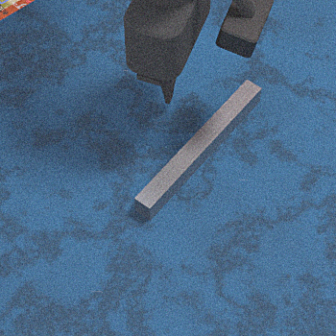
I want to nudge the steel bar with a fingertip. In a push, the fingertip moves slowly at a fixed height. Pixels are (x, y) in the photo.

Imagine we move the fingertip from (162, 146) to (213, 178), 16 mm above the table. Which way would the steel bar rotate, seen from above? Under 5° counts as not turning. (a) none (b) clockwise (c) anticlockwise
c
